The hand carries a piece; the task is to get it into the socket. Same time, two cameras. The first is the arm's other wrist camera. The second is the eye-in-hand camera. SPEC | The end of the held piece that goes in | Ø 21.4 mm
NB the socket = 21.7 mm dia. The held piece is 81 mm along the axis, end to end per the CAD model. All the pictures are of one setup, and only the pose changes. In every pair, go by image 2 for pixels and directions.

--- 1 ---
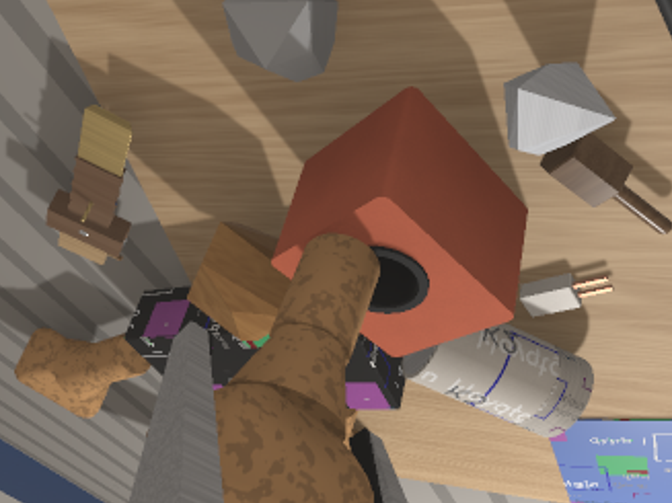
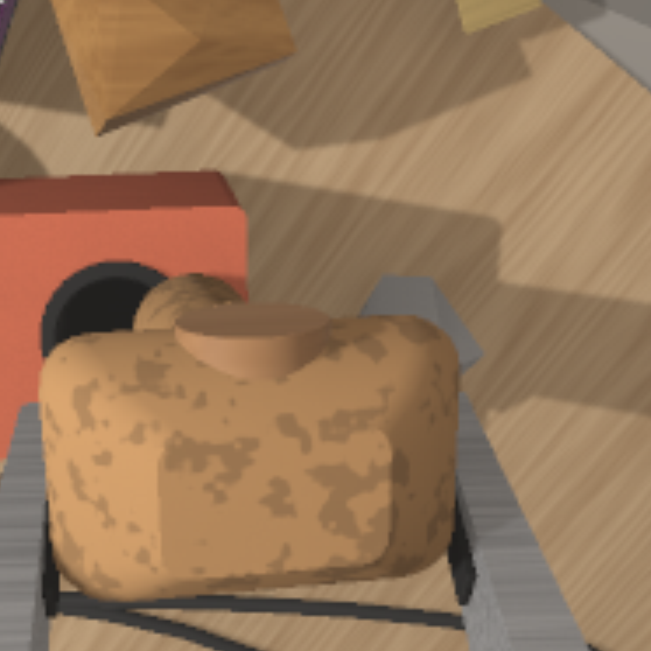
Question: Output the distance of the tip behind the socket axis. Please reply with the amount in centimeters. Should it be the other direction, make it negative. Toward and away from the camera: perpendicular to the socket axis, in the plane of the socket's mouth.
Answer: -0.02
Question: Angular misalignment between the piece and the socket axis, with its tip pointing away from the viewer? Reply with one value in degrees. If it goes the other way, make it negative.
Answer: 3
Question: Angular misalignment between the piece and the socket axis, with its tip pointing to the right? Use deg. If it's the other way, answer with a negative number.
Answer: -3
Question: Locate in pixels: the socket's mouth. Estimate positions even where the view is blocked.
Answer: (118, 339)

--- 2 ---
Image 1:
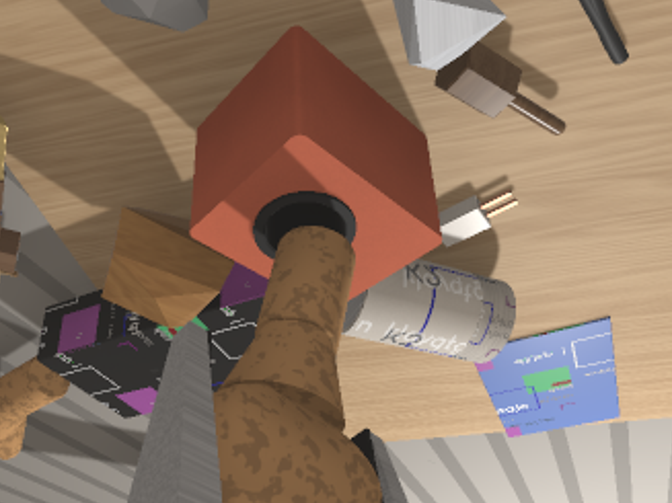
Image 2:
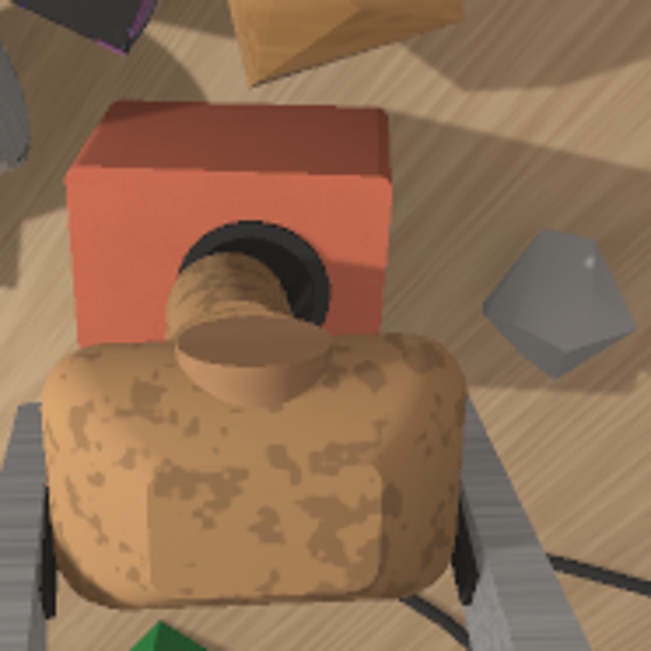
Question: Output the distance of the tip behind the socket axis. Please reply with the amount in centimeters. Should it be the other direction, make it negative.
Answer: 0.13
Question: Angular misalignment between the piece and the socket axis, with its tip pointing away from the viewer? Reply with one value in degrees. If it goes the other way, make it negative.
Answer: 10
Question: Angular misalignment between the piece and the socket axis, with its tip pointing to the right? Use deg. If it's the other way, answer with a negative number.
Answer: -7
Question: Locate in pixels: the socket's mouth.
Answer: (251, 296)

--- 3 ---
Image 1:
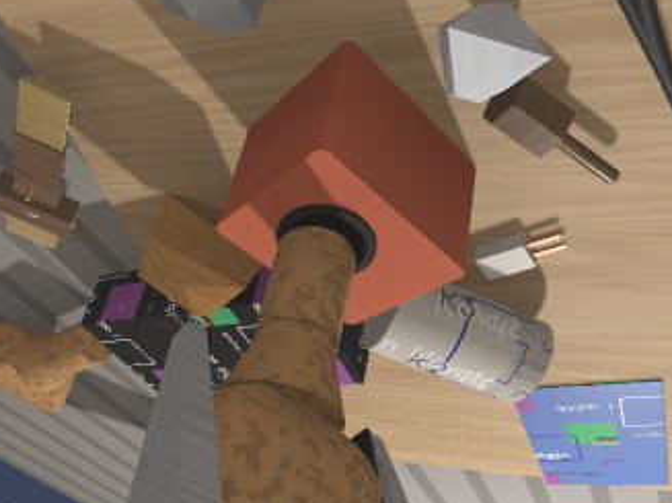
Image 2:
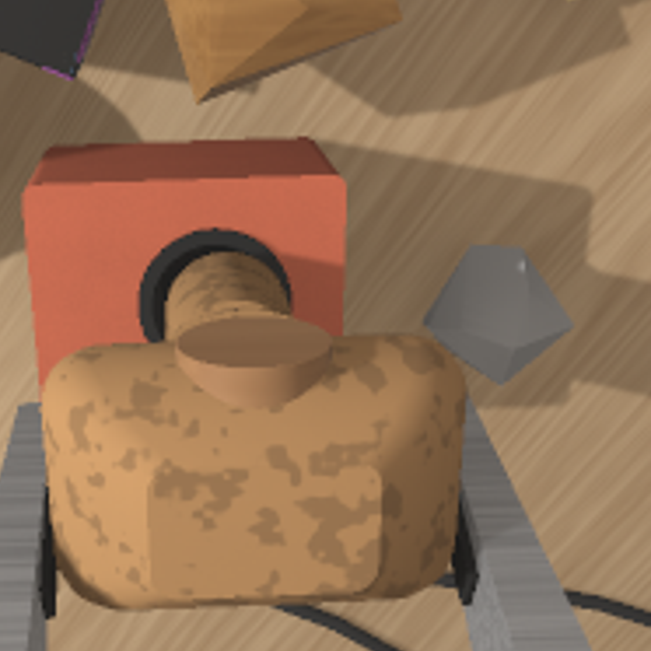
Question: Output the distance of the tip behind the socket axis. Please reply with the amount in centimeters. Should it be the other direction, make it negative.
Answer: -0.03
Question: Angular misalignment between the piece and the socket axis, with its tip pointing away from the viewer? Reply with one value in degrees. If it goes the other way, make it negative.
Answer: 0
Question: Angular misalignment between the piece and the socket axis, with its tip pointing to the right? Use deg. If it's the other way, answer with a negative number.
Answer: 0
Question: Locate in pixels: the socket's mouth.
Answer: (215, 306)

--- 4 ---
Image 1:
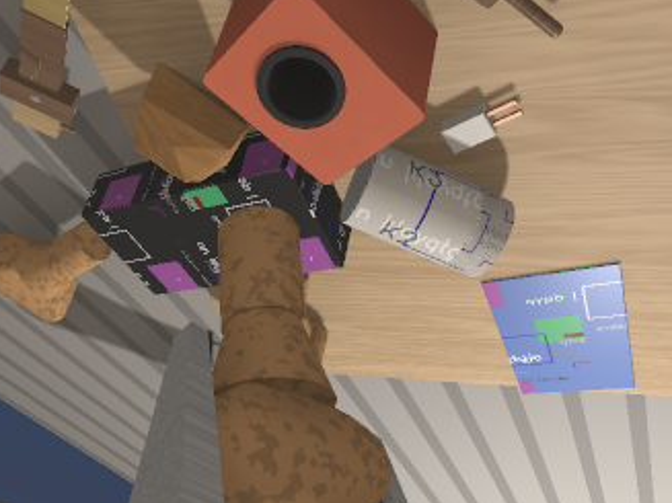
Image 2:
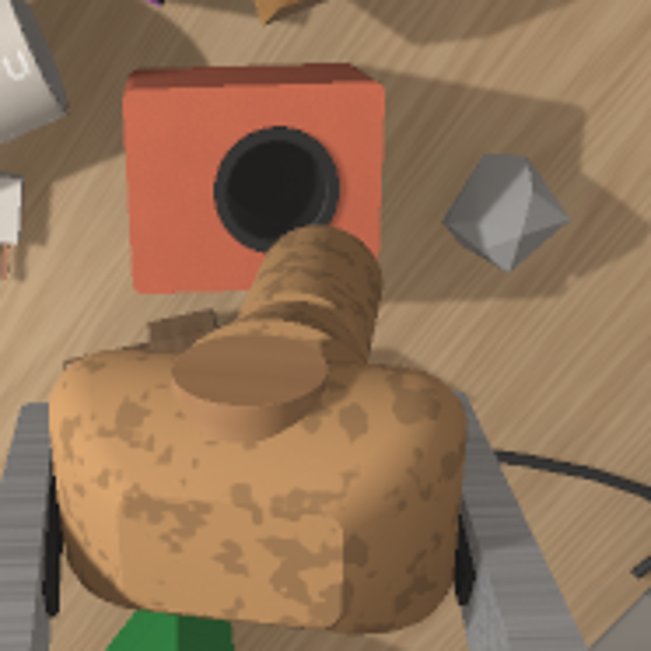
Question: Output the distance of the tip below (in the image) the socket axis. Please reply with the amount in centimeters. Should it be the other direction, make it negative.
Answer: 0.31
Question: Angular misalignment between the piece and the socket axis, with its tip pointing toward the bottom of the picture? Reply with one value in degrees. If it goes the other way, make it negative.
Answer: -7
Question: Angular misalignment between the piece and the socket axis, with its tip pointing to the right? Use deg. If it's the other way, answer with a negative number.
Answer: 14
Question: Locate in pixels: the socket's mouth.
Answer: (277, 192)
